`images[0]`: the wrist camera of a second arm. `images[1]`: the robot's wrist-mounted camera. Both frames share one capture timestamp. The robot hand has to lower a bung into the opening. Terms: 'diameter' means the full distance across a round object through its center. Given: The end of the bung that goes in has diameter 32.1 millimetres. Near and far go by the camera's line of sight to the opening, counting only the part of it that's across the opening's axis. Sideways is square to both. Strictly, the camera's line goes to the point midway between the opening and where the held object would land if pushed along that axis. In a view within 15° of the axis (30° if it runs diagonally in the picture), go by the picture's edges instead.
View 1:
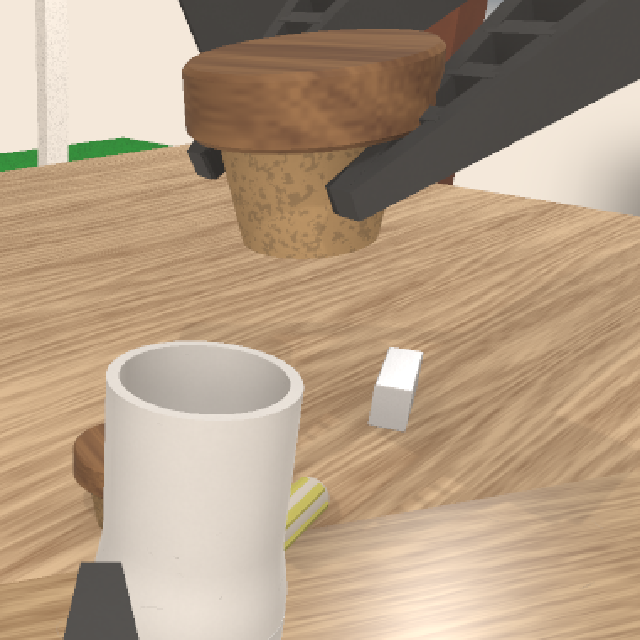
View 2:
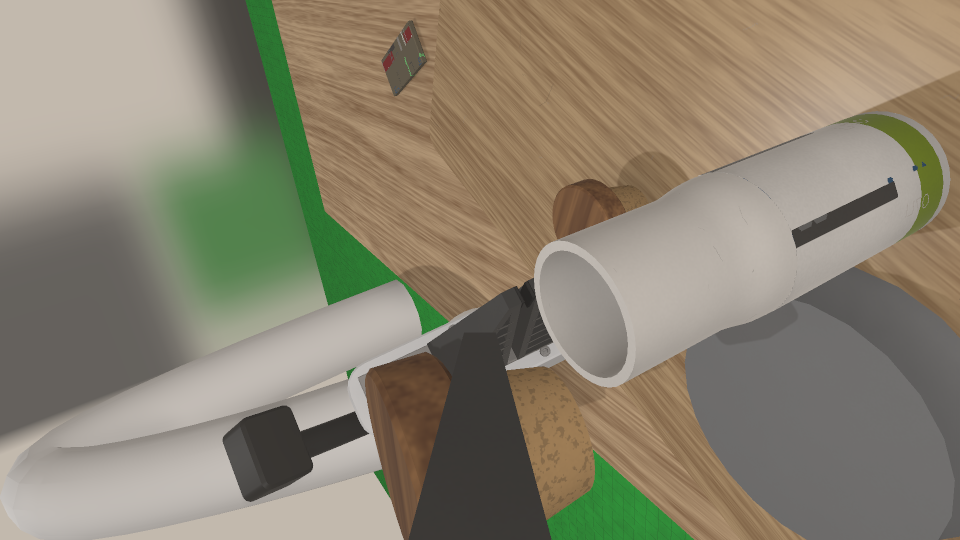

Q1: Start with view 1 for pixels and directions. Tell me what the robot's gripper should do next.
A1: Tilt the bung's back end 7 degrees right and 5 degrees to the far side, pivoting on its leading end. Shift the bung 17.4 mm left and 16.7 mm to the near side. Then push it straight in.
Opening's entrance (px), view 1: (203, 376)
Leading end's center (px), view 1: (309, 234)
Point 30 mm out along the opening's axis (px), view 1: (215, 223)
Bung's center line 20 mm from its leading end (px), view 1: (309, 130)
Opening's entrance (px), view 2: (580, 314)
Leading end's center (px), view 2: (560, 428)
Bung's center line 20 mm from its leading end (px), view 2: (468, 462)
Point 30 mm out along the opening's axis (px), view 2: (475, 363)
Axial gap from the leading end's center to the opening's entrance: 24.8 mm
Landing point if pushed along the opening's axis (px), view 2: (651, 378)
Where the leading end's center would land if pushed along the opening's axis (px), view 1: (294, 352)
